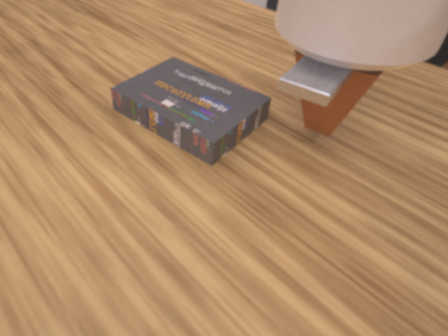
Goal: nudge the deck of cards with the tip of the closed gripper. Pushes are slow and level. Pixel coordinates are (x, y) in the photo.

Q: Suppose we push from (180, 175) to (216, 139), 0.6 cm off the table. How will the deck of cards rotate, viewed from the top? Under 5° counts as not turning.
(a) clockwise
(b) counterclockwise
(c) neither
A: b
